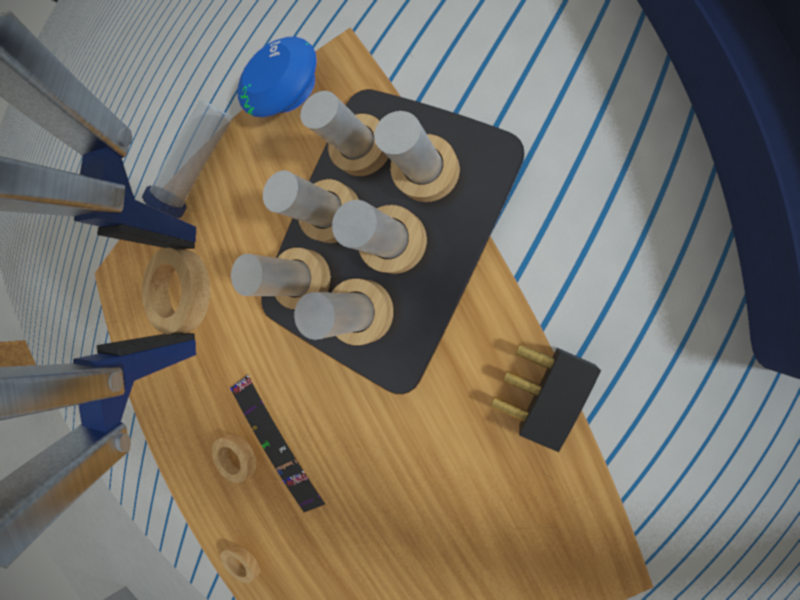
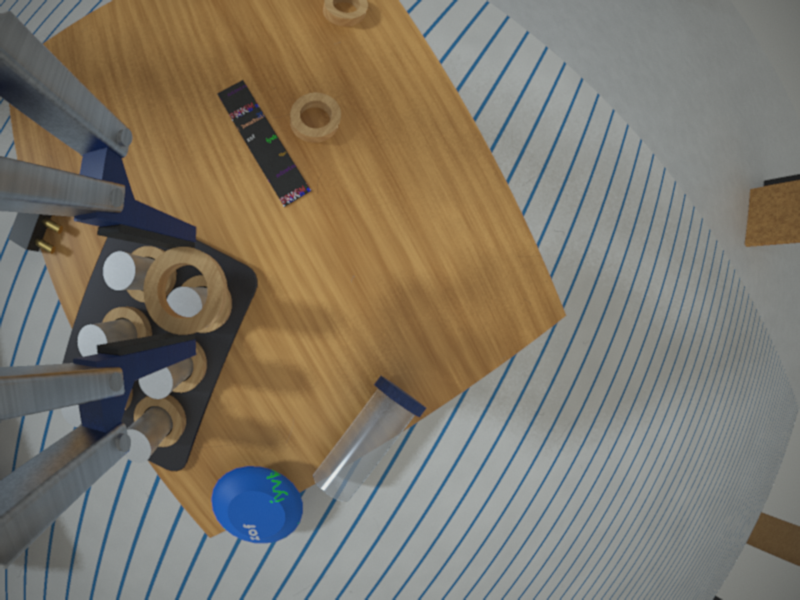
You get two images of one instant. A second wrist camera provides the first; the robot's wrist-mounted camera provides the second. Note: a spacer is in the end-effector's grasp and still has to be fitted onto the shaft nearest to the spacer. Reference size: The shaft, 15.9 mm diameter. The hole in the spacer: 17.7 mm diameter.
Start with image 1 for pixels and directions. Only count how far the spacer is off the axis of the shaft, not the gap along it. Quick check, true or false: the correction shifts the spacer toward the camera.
True
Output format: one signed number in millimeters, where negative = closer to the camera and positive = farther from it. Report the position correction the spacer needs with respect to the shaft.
-8.5
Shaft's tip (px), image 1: (246, 274)
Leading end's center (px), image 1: (183, 290)
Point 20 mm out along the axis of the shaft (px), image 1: (208, 272)
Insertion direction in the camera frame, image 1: [0.29, 0.01, 0.96]
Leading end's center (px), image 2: (188, 290)
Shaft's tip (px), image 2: (183, 306)
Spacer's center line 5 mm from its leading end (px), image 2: (185, 290)
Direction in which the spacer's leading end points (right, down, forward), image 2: [-0.29, 0.00, 0.96]
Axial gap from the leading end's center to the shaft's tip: 23.9 mm
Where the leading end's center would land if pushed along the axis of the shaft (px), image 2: (203, 290)
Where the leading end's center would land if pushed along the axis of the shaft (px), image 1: (229, 291)
